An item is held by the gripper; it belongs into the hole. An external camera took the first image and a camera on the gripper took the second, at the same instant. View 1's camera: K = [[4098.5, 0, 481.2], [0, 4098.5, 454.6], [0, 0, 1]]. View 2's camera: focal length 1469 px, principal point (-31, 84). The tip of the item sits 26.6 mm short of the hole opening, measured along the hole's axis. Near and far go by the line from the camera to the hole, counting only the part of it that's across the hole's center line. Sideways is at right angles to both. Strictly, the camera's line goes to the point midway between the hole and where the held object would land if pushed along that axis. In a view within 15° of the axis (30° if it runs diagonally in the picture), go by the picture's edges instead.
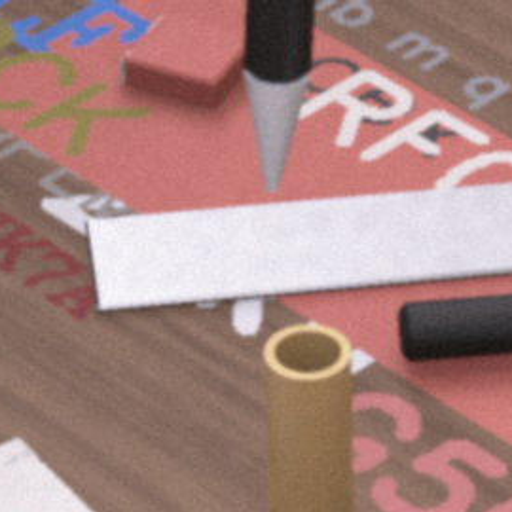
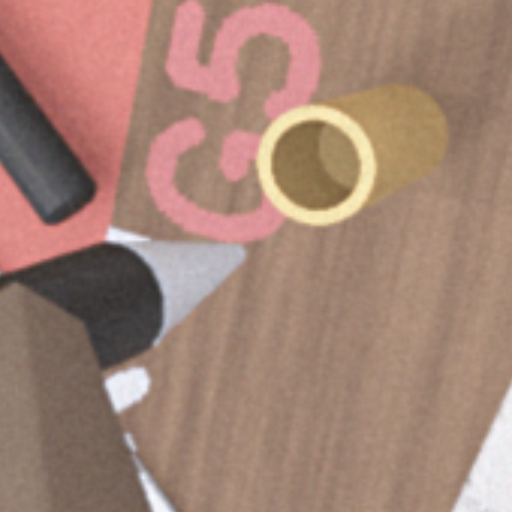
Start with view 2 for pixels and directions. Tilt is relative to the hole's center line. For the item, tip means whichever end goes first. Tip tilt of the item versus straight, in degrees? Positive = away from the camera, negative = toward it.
-11°
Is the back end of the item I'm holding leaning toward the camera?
No.
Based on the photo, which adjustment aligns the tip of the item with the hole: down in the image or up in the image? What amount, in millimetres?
up, 4.5 mm
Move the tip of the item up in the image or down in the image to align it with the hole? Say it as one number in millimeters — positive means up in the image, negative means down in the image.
4.5
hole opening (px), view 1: (307, 351)
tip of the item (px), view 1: (271, 189)
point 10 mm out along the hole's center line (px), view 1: (306, 294)
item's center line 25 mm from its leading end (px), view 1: (279, 16)
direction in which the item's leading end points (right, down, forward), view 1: [-0.07, 0.87, 0.49]
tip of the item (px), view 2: (236, 253)
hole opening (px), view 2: (315, 165)
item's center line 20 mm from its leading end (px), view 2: (98, 306)
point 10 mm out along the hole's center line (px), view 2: (284, 177)
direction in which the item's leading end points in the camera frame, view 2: [0.65, -0.11, 0.75]
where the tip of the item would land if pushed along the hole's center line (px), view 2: (326, 209)
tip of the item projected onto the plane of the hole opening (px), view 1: (276, 345)
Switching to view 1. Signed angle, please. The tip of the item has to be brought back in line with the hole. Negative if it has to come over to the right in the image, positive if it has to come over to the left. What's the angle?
-4°
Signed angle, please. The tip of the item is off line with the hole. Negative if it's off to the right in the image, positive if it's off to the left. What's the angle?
4°
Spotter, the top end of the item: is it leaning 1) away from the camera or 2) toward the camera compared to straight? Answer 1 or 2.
1
